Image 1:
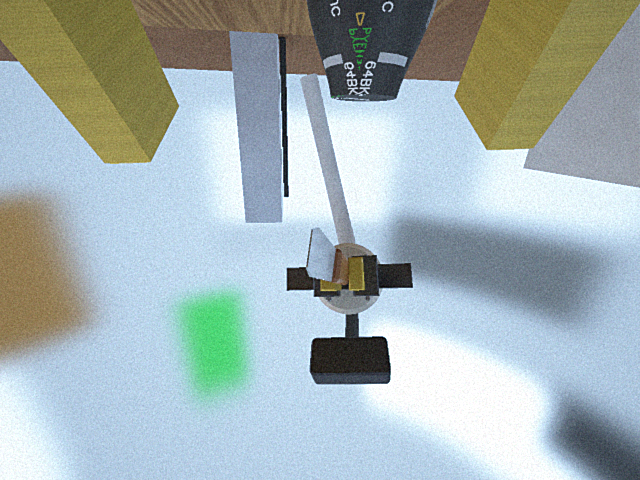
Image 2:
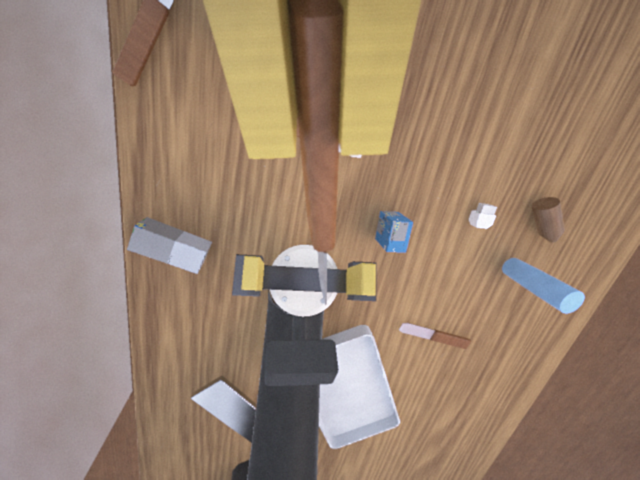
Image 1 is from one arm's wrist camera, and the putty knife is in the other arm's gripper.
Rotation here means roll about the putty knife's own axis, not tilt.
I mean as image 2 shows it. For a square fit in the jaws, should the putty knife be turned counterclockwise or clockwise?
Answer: clockwise
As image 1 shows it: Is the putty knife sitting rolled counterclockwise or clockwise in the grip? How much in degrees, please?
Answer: 9° clockwise
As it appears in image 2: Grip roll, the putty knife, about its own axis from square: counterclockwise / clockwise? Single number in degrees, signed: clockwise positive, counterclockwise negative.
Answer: -9
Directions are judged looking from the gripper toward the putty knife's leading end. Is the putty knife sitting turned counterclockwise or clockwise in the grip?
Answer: counterclockwise
